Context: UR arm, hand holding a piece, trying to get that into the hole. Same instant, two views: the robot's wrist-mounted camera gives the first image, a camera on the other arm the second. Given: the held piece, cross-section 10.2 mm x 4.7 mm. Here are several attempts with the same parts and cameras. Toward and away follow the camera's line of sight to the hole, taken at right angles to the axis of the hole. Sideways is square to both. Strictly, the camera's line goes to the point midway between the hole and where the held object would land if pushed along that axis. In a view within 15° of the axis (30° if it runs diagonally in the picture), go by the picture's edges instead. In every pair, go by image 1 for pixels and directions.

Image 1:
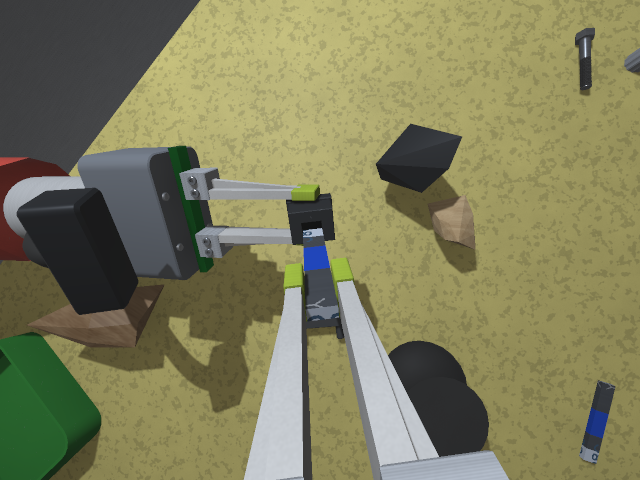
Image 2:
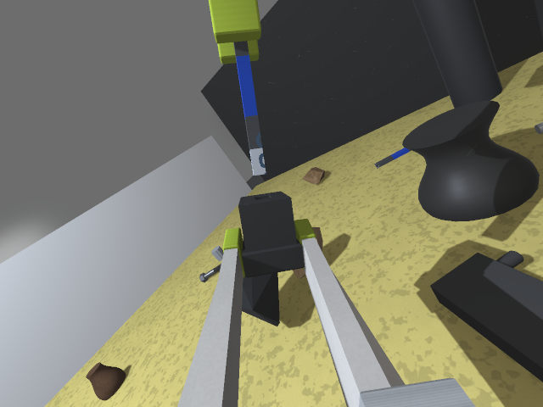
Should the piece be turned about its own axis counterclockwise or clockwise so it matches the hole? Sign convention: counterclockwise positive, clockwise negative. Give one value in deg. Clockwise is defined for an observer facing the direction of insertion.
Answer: 0

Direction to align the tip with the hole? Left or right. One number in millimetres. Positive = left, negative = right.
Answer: 0.0

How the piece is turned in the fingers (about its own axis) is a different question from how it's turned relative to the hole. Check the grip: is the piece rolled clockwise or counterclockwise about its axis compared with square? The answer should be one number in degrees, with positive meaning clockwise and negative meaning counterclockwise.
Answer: 0

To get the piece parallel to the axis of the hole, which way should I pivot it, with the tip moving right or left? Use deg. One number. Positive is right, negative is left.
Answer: 0

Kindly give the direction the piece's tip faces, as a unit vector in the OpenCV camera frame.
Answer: [-0.07, -0.40, 0.91]

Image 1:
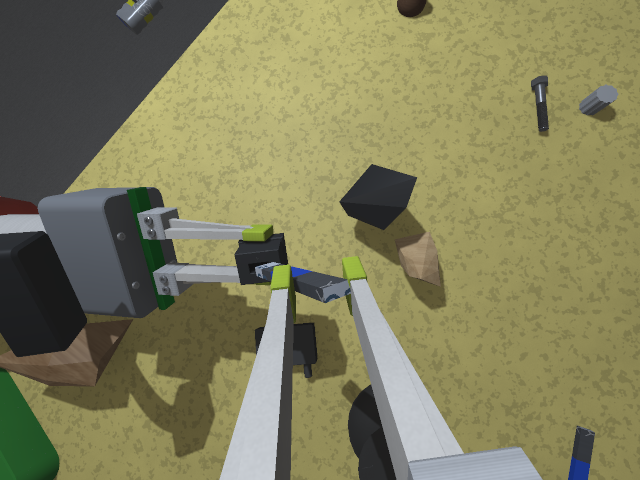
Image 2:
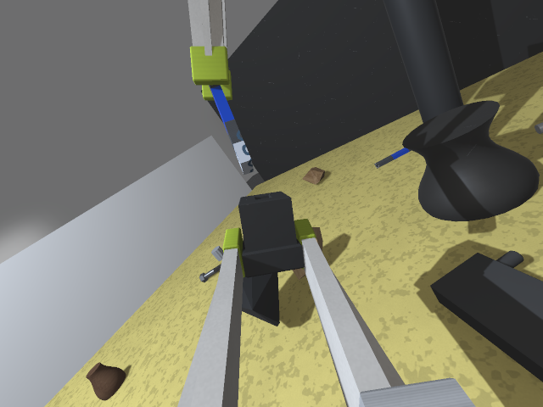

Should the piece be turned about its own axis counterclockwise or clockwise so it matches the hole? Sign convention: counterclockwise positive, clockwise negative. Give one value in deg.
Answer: 0

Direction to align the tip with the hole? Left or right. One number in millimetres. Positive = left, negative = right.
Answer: 3.1

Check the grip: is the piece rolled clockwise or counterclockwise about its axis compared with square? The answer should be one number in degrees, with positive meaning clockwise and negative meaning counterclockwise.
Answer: -3

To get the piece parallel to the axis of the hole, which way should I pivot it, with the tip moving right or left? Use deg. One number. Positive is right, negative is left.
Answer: 20

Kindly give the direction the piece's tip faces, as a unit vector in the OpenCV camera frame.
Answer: [-0.51, -0.02, 0.86]

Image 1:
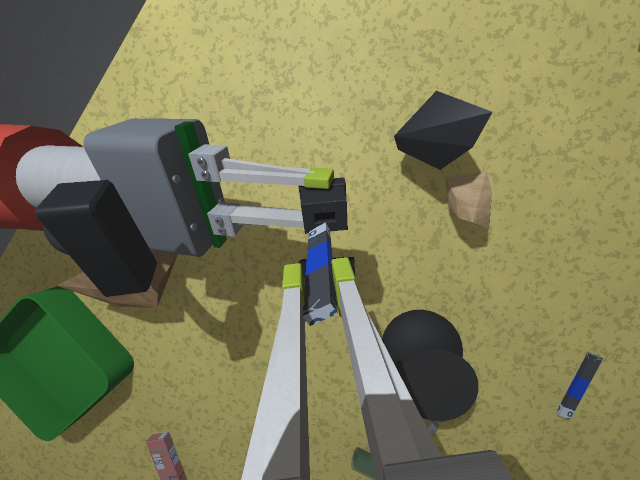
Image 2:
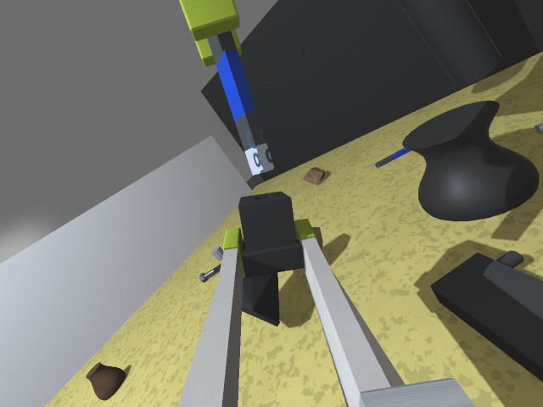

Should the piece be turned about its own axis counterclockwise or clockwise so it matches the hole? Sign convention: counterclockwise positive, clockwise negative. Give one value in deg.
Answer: -25

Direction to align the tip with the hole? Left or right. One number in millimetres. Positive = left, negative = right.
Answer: -3.5

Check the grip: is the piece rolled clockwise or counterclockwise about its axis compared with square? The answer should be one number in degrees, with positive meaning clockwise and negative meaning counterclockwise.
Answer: -24

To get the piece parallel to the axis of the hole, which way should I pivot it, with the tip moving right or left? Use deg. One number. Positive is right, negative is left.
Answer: -1

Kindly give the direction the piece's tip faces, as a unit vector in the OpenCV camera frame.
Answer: [0.00, -0.43, 0.90]

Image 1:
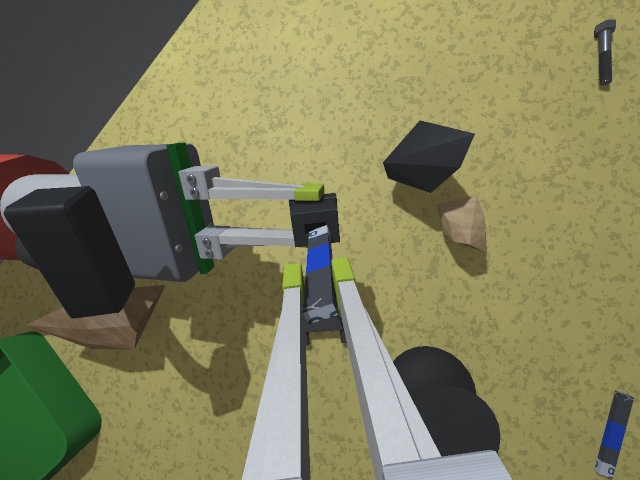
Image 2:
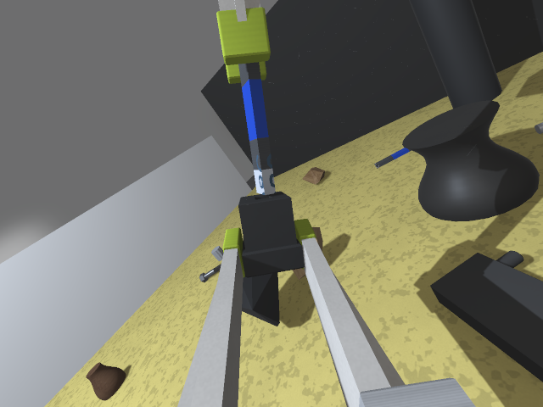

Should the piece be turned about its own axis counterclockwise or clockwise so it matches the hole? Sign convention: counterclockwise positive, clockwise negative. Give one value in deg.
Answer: -16

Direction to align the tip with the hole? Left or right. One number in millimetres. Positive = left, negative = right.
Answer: 1.8

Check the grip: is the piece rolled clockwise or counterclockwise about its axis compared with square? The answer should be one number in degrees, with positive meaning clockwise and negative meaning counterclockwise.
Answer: -16

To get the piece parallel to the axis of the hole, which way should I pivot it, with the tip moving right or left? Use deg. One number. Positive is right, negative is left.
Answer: -3

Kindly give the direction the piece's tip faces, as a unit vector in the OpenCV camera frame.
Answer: [0.00, -0.41, 0.91]
